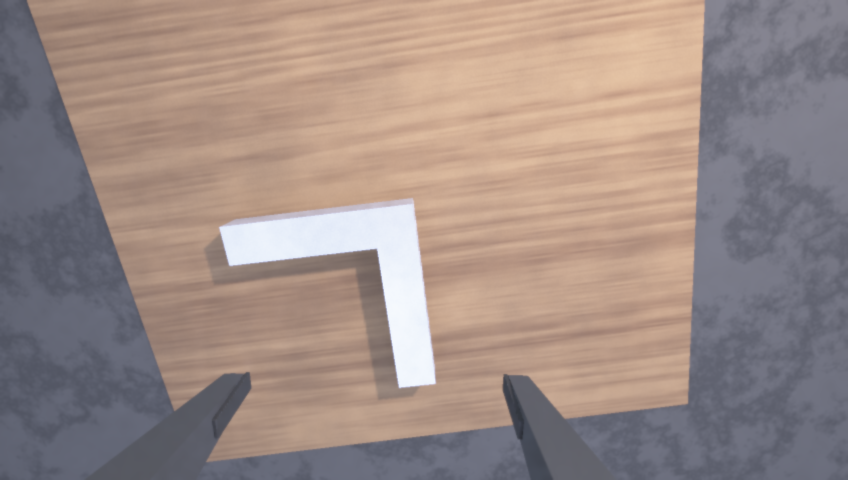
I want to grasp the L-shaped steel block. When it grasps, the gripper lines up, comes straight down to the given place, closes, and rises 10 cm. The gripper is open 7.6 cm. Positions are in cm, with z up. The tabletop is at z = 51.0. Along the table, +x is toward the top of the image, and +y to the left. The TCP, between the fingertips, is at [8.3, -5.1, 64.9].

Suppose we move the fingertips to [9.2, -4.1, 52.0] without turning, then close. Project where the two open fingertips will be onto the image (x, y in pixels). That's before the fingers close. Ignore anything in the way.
[320, 237] and [445, 239]

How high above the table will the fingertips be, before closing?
1.0 cm

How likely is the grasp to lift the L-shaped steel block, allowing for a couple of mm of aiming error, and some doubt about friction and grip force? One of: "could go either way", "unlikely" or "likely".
unlikely

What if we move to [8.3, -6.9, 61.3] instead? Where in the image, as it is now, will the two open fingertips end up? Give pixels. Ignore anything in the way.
[336, 324] and [532, 325]

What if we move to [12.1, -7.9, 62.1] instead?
[353, 233] and [574, 235]

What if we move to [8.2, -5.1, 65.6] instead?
[241, 396] and [507, 398]

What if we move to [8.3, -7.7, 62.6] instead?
[350, 341] and [563, 342]

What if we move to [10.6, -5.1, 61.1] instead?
[284, 266] and [486, 268]

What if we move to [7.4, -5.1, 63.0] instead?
[275, 369] and [491, 371]
